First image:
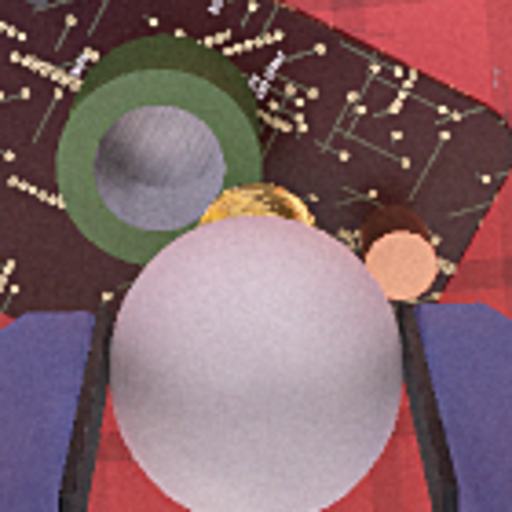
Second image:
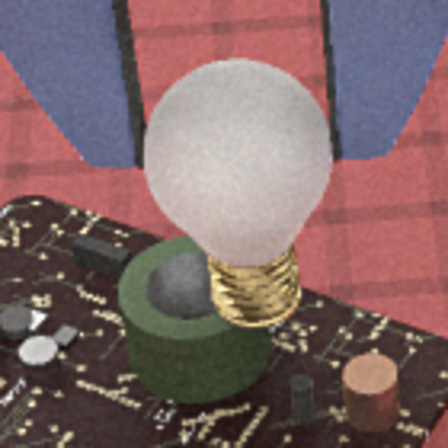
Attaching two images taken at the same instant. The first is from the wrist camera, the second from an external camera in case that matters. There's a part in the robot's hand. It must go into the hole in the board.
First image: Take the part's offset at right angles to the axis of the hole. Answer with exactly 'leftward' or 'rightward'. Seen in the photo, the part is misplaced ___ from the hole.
rightward

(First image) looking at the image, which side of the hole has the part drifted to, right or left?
right

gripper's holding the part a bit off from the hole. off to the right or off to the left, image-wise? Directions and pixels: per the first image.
to the right

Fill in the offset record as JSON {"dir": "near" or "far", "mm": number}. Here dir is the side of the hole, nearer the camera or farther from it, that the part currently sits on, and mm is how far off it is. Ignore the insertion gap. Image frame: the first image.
{"dir": "far", "mm": 5.3}

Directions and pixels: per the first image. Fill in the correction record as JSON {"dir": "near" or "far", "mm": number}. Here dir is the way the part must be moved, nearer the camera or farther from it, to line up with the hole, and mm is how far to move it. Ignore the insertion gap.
{"dir": "near", "mm": 5.3}

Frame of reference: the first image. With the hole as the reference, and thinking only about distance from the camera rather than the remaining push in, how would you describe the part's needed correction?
Closer to the camera
